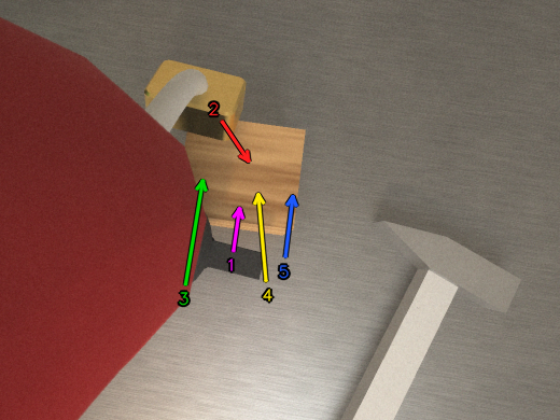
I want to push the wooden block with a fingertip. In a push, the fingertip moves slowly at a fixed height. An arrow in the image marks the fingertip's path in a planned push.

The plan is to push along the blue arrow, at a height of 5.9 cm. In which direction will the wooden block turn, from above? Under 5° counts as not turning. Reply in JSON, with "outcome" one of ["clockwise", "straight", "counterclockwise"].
{"outcome": "counterclockwise"}
